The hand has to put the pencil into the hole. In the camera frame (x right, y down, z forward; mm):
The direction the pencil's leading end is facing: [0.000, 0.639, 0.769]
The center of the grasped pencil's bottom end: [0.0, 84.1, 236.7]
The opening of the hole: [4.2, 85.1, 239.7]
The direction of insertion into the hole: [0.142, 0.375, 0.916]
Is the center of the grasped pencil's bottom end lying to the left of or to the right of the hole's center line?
left
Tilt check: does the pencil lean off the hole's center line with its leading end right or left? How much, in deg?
left, 7.8°
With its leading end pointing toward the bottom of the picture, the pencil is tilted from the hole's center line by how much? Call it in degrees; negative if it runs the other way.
17.5
